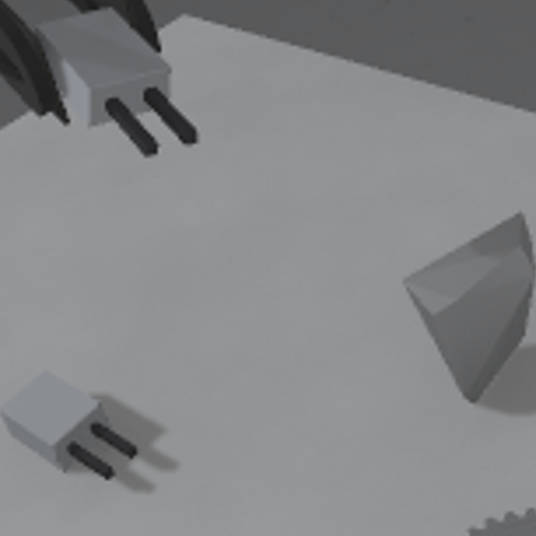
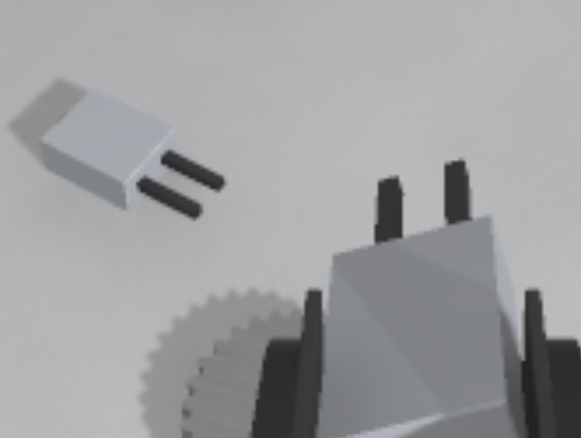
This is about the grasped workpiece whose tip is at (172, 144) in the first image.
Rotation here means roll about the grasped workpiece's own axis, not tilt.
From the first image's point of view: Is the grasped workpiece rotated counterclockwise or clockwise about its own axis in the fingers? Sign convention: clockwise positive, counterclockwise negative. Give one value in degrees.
+16
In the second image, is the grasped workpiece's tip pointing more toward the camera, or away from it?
away
